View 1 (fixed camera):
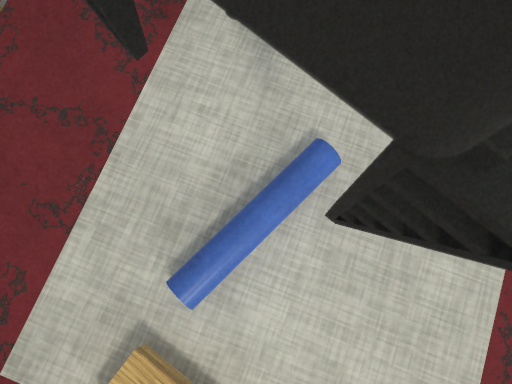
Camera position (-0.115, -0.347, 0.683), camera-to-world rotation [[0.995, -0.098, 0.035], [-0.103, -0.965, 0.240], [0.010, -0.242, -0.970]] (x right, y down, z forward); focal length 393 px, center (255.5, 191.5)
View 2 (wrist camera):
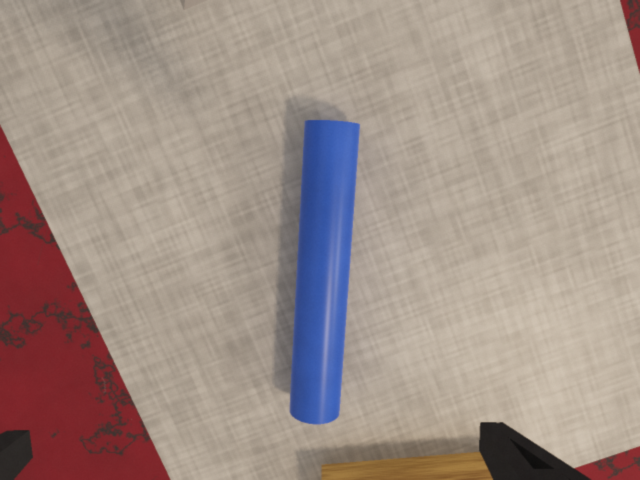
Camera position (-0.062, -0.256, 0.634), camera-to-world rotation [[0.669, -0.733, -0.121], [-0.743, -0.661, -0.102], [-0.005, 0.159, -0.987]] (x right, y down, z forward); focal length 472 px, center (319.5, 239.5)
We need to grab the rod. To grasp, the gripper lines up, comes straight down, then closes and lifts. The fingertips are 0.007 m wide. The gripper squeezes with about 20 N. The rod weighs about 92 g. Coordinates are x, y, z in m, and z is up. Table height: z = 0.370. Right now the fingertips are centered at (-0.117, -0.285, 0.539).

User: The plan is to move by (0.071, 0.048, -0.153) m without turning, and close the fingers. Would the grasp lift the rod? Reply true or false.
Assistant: false

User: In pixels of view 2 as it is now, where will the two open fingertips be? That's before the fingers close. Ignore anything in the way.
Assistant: (221, 116) and (413, 112)

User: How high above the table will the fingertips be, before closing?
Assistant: 0.016 m
